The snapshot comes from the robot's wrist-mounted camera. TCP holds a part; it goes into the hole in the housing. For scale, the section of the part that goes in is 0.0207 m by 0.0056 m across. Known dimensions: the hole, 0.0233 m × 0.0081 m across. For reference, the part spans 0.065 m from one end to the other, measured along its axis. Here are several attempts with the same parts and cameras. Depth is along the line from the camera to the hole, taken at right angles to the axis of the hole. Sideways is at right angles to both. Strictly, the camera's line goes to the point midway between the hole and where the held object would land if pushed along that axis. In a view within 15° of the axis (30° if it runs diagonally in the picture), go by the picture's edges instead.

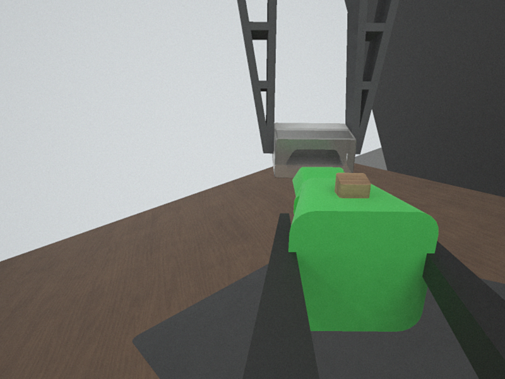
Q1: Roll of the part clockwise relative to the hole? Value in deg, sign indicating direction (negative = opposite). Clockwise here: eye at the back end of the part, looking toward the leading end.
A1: 0
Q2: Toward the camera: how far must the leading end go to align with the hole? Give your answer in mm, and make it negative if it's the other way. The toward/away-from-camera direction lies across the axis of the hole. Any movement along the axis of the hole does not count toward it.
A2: 0.0
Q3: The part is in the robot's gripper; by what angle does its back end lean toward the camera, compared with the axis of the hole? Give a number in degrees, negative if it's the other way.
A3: 0
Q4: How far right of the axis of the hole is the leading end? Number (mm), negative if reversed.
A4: 0.0
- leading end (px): [320, 173]
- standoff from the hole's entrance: 16.1 mm

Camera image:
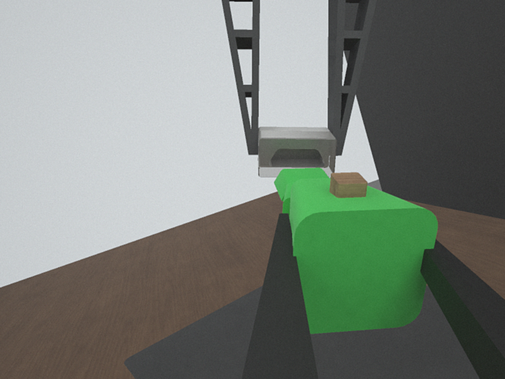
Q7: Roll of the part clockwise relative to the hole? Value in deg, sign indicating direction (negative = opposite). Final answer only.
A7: 0
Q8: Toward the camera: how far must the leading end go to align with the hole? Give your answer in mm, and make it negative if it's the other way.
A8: -0.3
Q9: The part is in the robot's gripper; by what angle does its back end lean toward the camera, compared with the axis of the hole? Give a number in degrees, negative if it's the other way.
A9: -6
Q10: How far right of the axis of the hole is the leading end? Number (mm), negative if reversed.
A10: -0.6
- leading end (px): [301, 174]
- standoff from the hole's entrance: 22.9 mm

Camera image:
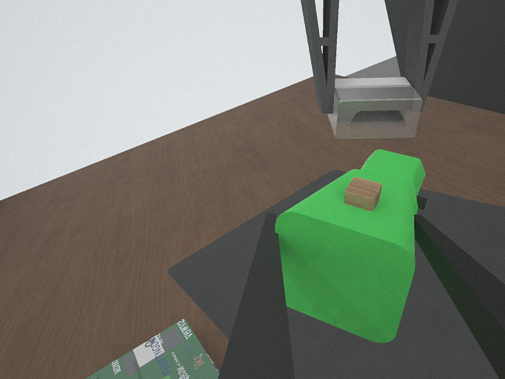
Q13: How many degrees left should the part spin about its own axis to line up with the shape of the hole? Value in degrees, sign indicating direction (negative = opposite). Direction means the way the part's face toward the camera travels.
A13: 1
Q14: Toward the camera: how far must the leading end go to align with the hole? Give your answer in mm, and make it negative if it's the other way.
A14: 3.7
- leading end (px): [397, 160]
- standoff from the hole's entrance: 25.0 mm

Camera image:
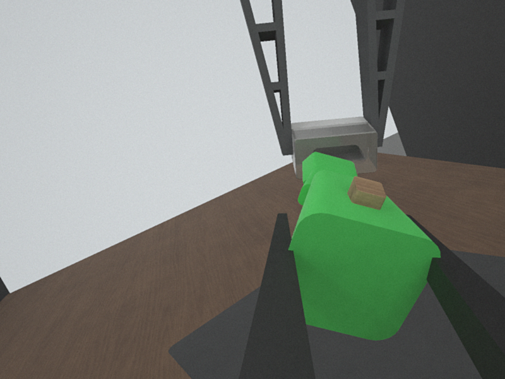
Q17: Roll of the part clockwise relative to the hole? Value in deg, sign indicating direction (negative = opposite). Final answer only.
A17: 20
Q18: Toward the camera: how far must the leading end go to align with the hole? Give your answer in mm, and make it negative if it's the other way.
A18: -3.7
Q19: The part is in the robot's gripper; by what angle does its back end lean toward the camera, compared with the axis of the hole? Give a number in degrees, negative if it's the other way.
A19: -3
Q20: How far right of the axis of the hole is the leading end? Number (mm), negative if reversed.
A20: -2.7
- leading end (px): [331, 162]
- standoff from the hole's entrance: 12.7 mm

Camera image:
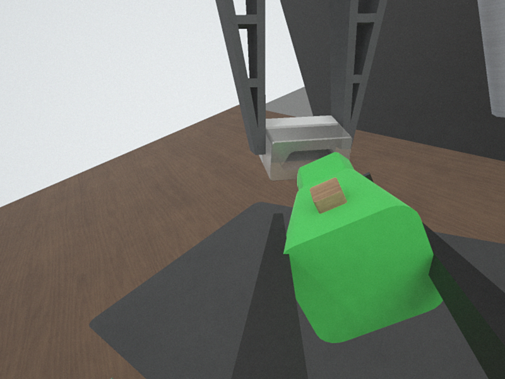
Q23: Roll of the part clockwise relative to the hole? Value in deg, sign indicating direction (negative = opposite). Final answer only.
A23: -27
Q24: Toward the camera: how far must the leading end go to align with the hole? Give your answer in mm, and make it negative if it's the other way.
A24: -2.7
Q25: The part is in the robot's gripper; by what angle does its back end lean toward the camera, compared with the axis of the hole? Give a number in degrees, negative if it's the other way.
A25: 8
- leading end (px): [319, 165]
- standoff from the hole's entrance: 11.0 mm

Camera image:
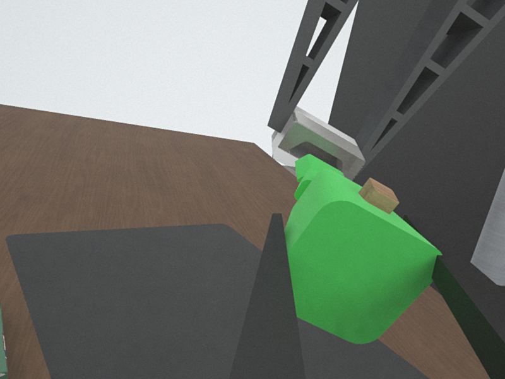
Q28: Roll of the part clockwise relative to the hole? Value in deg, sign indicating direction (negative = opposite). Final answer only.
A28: 0
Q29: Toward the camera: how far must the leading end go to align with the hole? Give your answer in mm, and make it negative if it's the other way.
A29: 0.9
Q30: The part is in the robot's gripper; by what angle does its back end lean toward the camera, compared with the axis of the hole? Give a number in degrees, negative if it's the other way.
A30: 0
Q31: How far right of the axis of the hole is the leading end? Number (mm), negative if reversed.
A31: 0.1
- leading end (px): [321, 168]
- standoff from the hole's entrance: 6.8 mm

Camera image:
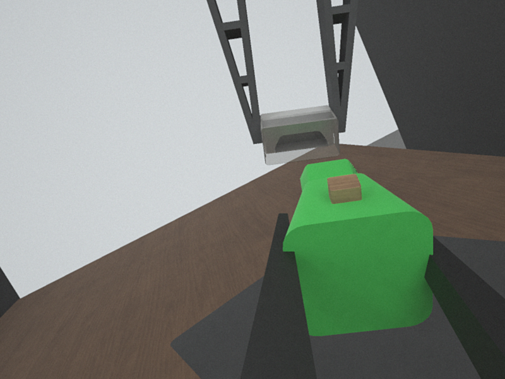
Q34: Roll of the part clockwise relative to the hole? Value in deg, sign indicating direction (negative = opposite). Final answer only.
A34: -2
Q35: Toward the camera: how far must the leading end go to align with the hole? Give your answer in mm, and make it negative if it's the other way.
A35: 3.7
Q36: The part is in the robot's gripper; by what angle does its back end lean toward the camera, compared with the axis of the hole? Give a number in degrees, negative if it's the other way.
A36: -2
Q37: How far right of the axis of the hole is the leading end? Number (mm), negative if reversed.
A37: 6.1
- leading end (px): [327, 168]
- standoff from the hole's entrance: 27.7 mm
